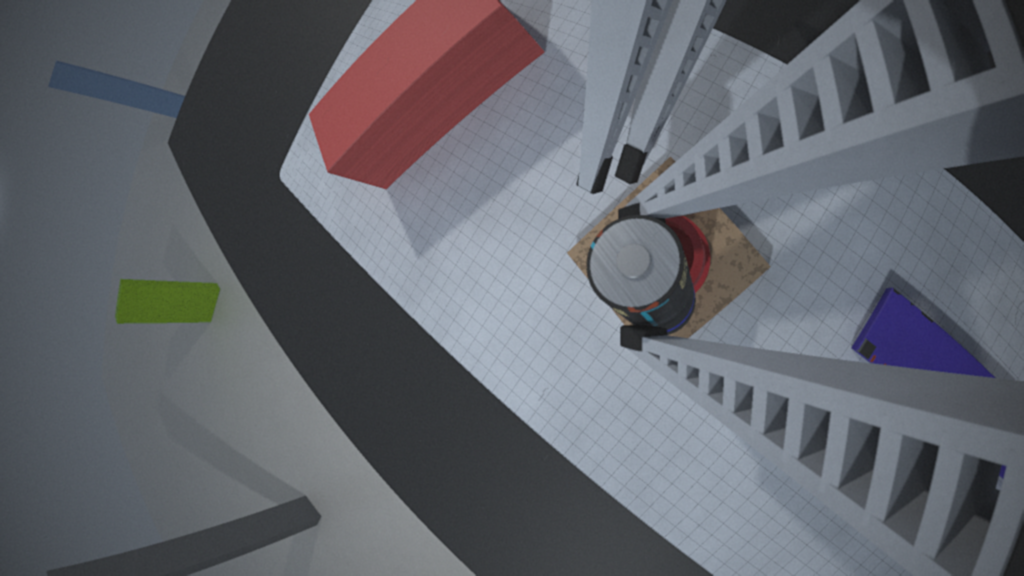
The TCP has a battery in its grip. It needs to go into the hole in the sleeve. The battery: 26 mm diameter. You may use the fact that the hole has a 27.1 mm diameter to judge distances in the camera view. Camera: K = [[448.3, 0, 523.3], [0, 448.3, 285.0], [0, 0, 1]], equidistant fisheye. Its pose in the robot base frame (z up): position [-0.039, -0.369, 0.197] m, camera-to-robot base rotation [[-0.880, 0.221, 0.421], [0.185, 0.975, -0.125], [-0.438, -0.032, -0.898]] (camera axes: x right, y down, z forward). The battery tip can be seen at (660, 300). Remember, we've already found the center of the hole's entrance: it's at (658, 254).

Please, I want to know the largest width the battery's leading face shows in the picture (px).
72 px
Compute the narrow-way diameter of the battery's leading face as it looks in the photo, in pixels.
69 px
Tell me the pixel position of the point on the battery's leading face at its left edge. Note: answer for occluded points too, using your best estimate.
(625, 300)
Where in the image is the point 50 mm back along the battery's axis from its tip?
(634, 261)
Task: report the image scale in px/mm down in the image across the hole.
2.6
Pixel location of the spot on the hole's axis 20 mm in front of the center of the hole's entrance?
(649, 248)
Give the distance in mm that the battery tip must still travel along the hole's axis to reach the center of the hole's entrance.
Can't tell exactly from nearly end-on: probably 0 to 12 mm. A side view would help.
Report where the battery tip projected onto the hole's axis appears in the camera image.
(655, 252)
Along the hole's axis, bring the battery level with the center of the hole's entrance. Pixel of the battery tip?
(662, 300)
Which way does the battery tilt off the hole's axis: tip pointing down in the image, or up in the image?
Down
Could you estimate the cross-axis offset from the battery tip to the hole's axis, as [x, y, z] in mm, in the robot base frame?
[-2.2, -17.1, 0.0]
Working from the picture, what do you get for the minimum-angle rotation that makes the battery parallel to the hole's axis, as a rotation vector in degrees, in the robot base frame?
[-11, 3, 0]
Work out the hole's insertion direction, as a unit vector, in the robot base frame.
[0.00, 0.00, -1.00]
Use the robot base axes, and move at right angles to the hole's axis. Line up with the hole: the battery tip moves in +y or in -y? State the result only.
-y
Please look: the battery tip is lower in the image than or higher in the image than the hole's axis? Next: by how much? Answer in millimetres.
Lower, 17.1 mm
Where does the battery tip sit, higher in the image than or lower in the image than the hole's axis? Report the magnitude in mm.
Lower, 17.1 mm
